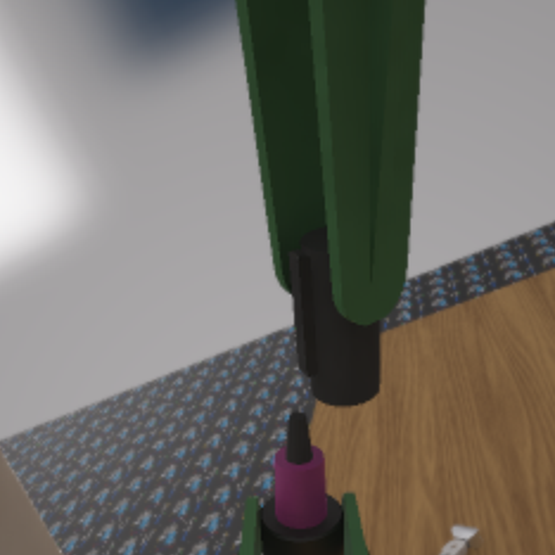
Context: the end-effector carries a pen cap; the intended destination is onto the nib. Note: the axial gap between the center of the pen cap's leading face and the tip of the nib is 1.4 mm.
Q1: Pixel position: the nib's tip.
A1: (297, 415)
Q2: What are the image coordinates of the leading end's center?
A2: (345, 389)
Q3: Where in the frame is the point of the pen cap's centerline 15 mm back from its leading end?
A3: (343, 324)
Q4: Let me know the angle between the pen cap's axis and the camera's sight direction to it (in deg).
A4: 60 deg
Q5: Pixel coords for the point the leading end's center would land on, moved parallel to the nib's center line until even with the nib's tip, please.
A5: (345, 394)
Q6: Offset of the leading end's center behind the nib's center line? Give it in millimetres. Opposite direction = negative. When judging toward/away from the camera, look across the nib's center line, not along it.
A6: +8.6
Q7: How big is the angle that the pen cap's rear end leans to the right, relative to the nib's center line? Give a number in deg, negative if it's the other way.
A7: -2
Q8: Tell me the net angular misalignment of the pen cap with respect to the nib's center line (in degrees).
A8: 3 deg
